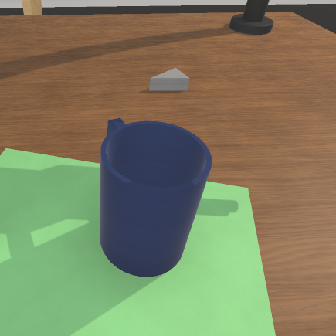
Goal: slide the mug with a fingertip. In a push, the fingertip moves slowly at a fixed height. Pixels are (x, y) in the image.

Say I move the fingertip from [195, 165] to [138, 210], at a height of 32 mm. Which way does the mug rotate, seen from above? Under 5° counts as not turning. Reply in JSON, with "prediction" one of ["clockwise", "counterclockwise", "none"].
{"prediction": "none"}
